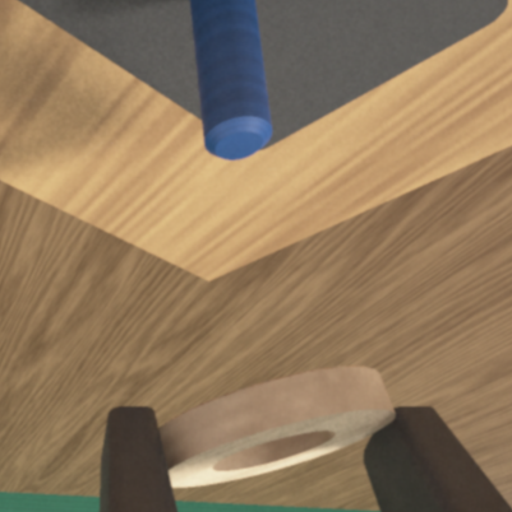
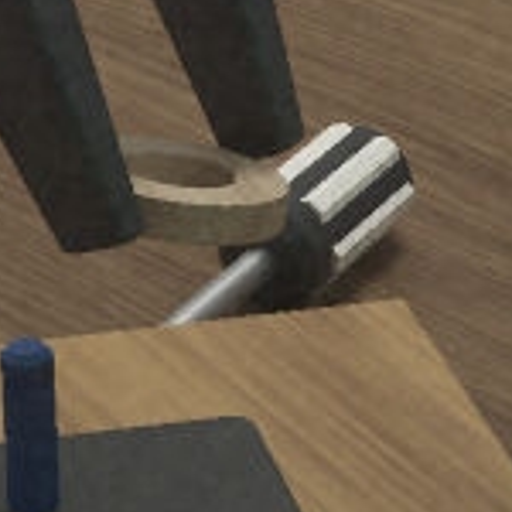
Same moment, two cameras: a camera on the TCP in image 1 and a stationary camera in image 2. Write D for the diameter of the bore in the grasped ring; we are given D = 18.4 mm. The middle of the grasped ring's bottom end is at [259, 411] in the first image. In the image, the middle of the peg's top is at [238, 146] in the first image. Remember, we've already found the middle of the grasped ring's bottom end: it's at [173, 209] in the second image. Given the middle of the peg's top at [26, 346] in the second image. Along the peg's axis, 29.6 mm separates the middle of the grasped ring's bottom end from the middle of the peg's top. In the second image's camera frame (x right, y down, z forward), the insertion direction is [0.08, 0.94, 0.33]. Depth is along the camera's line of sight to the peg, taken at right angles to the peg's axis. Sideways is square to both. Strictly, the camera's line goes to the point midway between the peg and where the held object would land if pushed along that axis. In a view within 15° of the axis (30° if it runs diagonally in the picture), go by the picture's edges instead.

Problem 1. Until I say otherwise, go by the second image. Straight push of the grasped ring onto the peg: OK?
No. Swing the grasped ring's back end 9 degrees to the left and 9 degrees toward the viewer, pivoting on its leading end. Shift the grasped ring 25 mm to the left and 10 mm away from the viewer. Then guide it straight on.
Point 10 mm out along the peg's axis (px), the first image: [246, 209]
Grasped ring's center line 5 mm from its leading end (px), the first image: [269, 442]
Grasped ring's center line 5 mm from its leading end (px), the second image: [177, 179]
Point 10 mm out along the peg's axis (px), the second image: [23, 292]
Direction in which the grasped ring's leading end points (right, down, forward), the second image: [-0.10, 0.98, 0.20]
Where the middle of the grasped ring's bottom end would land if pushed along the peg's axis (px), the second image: [178, 374]
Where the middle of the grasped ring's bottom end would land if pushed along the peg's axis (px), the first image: [240, 243]
